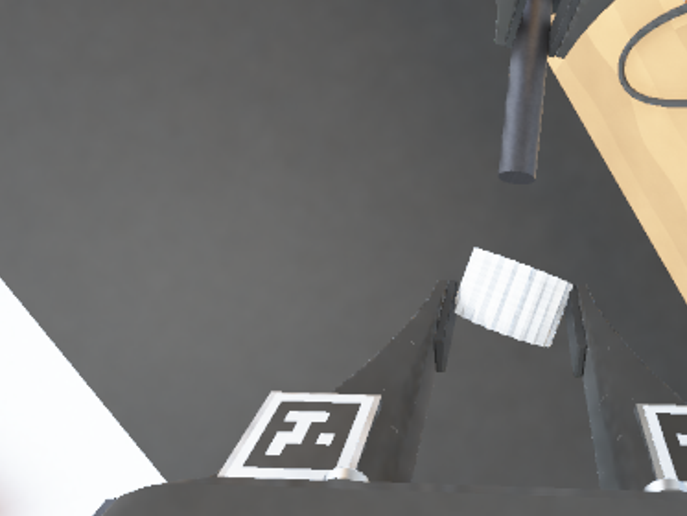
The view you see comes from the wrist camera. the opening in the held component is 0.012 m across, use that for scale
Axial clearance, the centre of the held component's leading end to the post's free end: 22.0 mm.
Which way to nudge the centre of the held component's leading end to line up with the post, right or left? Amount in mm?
4 mm left
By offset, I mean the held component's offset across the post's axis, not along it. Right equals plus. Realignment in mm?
-4 mm
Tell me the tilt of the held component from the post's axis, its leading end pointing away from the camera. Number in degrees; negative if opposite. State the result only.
-7.8
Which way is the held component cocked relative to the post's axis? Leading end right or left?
Right
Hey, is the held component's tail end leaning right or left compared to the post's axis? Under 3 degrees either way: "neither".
Left
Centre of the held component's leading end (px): (524, 266)
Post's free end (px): (516, 178)
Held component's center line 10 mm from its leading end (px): (509, 305)
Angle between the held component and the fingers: 62.1 degrees
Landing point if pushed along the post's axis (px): (532, 177)
